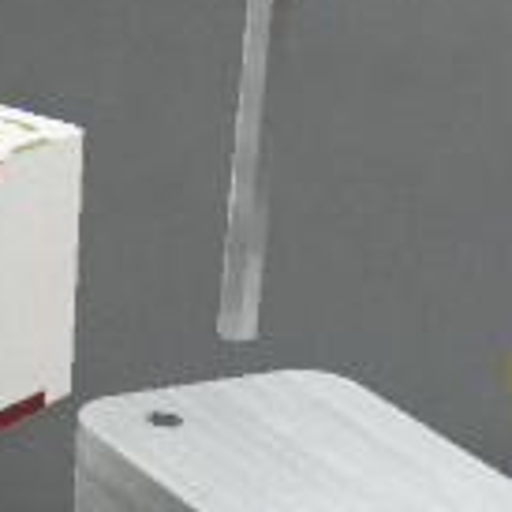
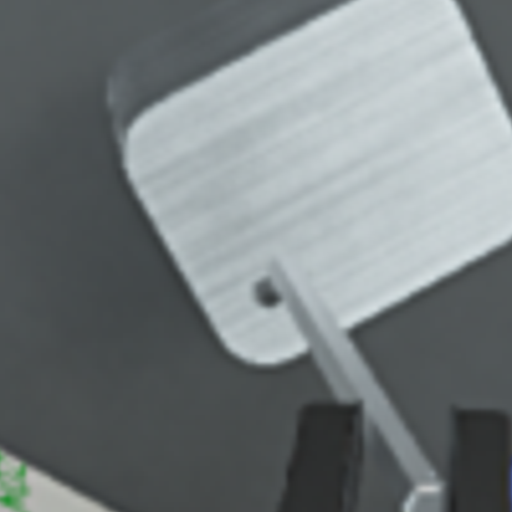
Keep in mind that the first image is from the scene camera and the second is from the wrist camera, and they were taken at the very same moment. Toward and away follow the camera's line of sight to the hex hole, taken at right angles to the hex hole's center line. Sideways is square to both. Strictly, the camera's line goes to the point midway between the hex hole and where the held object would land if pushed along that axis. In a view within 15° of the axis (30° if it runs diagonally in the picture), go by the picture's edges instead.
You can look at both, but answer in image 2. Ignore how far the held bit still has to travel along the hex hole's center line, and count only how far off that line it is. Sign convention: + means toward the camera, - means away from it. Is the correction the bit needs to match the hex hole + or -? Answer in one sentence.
The correction is -.
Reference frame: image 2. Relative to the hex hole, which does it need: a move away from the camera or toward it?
away
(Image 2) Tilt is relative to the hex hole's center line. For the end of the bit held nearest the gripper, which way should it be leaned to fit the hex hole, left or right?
left
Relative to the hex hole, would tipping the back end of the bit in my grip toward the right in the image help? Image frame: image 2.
No
